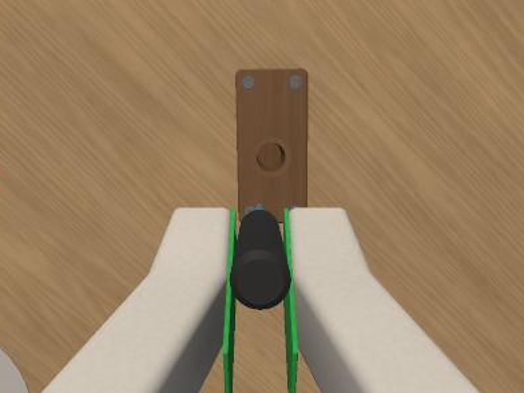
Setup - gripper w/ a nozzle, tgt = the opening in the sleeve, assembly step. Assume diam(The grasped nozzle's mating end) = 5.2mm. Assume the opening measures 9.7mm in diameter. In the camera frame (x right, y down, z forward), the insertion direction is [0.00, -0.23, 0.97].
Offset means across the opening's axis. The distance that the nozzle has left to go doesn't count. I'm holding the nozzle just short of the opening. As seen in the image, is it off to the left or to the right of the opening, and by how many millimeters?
To the left, 4.1 mm
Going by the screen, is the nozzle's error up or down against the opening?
The error is down on the screen.
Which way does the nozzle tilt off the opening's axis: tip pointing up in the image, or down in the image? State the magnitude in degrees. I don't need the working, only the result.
0°
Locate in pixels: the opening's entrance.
(271, 157)
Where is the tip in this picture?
(259, 205)
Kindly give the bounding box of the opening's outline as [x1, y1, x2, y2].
[256, 142, 285, 171]
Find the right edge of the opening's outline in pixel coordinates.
(285, 157)
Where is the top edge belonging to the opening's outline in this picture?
(271, 142)
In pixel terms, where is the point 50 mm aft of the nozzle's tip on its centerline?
(259, 233)
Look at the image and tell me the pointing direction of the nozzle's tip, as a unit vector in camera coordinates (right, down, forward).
[0.00, -0.23, 0.97]
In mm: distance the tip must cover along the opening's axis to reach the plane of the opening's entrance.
Hard to tell from nearly end-on: about 37 to 59 mm. A side view would settle it.
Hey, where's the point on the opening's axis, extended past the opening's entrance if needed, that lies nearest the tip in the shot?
(274, 162)
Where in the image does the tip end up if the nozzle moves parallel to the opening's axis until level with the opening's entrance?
(258, 192)
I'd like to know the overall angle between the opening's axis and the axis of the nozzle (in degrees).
0°
